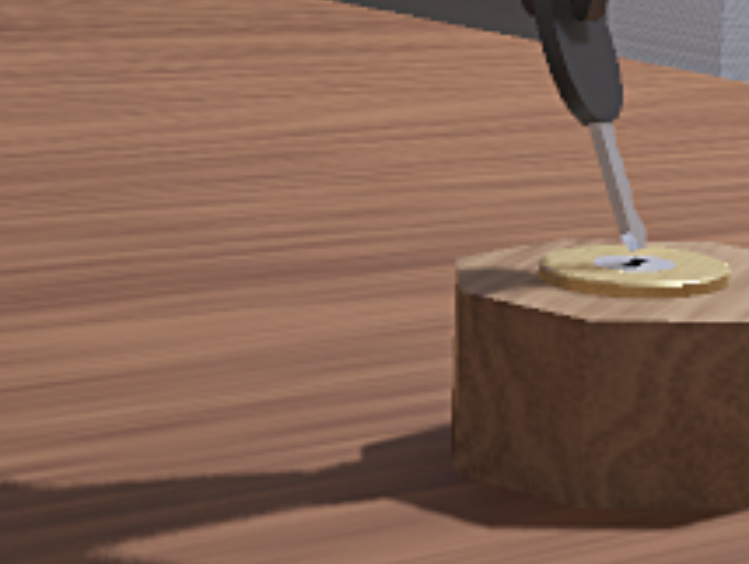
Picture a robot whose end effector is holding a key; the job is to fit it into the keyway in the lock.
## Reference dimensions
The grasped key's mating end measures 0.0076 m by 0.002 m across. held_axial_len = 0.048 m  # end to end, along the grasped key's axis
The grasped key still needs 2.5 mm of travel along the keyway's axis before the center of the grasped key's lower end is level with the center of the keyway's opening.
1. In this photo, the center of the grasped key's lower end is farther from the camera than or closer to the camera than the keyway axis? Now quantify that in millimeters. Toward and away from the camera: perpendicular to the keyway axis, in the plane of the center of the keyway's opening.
Hard to tell from this view: probably between 7.0 mm closer and 6.0 mm farther. A closer look or another angle would help.
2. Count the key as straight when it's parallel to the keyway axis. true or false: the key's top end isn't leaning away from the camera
false
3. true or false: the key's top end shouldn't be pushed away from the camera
true
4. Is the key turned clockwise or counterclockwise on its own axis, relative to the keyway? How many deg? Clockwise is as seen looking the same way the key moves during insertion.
Can't tell exactly from this view: probably between 28 degrees clockwise and 8 degrees counterclockwise. A closer look or another angle would help.
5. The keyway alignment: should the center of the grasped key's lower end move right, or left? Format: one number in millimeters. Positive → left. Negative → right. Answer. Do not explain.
+0.5
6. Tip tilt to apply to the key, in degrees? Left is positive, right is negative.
+19°
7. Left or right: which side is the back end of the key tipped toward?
Left
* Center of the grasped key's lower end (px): (638, 249)
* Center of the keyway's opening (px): (634, 263)
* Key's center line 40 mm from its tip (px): (570, 16)
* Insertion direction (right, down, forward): [-0.05, 0.99, 0.15]
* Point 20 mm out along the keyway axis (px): (639, 143)
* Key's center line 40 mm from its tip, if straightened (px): (648, 7)
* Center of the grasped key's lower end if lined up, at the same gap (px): (635, 248)
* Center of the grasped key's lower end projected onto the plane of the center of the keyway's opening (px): (637, 265)
